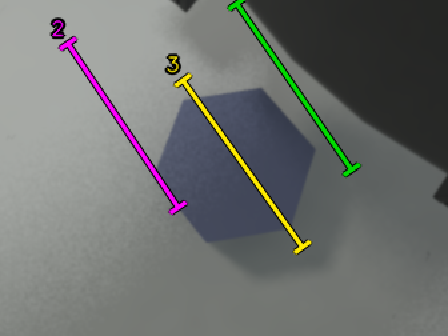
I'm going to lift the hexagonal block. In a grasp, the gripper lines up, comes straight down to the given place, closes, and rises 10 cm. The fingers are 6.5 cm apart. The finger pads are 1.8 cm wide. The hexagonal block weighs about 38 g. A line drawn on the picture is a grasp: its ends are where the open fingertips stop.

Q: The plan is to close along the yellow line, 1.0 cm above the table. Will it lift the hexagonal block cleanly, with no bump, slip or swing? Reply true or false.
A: true
